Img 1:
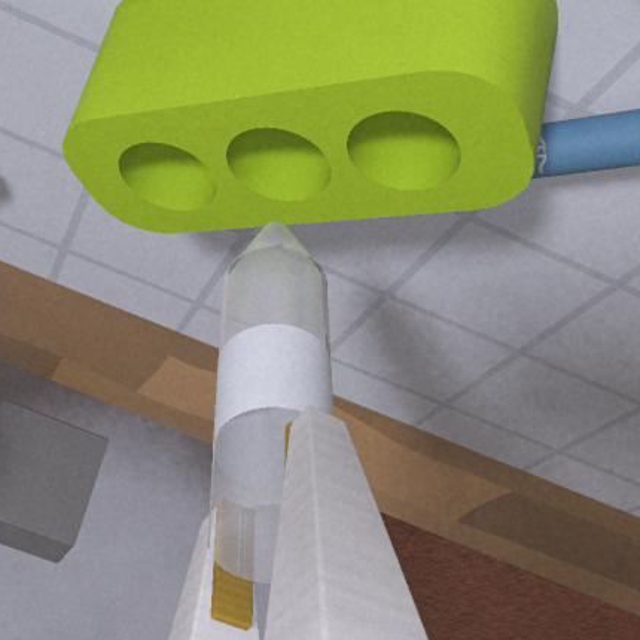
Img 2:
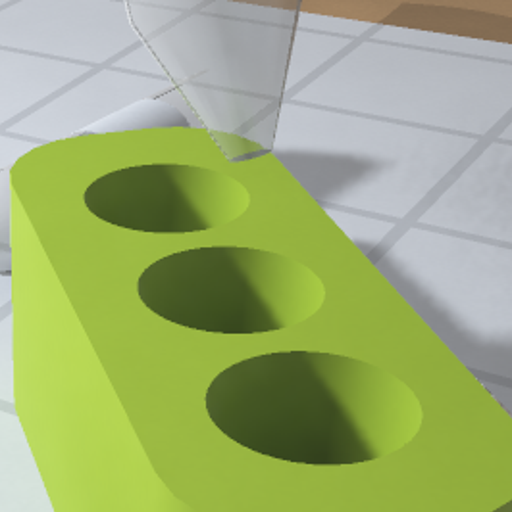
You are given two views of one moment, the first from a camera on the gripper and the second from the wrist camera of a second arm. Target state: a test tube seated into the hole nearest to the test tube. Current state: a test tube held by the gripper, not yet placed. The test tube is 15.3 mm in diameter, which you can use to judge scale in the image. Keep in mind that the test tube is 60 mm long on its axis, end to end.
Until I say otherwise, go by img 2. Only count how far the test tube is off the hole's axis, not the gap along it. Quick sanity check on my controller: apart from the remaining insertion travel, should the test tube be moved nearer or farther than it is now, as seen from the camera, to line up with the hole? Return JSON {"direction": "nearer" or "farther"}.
{"direction": "nearer"}
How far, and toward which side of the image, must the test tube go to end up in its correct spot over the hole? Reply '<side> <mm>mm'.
left 0.8mm
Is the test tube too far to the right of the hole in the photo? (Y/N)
Y
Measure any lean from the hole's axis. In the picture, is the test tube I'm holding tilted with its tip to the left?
No
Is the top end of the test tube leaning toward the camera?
No
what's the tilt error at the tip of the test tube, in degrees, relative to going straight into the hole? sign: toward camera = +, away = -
+13°
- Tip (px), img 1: [275, 231]
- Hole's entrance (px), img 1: [278, 165]
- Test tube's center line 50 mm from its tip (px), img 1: [273, 477]
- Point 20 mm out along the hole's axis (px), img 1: [248, 268]
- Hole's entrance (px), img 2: [230, 287]
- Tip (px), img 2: [250, 155]
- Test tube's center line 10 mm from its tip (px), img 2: [226, 42]
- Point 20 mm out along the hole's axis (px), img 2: [248, 76]
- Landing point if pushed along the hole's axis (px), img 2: [239, 276]
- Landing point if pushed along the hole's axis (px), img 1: [292, 171]
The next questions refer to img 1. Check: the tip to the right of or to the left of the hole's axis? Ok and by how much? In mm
Right, 2.4 mm
